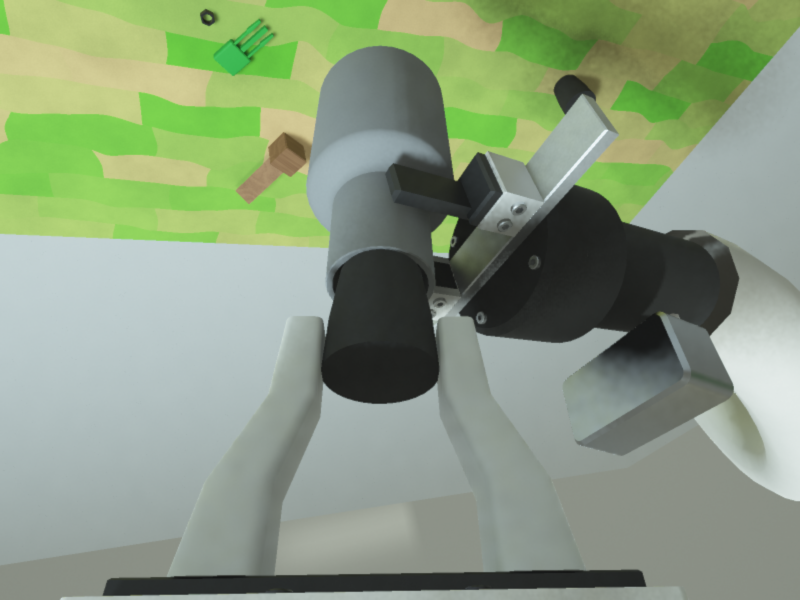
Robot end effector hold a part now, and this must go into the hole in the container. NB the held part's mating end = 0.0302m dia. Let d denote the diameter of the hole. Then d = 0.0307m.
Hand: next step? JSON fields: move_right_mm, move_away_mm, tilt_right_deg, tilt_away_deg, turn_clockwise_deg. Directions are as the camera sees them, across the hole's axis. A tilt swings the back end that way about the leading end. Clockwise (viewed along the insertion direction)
{"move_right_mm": -0.1, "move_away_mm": 4.2, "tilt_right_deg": 0, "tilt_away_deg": 0, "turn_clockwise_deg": 0}
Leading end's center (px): (380, 278)
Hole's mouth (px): (380, 286)
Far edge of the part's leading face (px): (380, 303)
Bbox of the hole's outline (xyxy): [332, 252, 428, 315]
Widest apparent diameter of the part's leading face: 81 px
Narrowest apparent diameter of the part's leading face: 54 px
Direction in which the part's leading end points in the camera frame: [-0.02, -0.77, 0.64]

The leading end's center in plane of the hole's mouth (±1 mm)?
Yes
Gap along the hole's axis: 0.2 mm
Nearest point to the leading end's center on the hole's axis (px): (380, 286)
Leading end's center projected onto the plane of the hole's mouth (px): (380, 277)
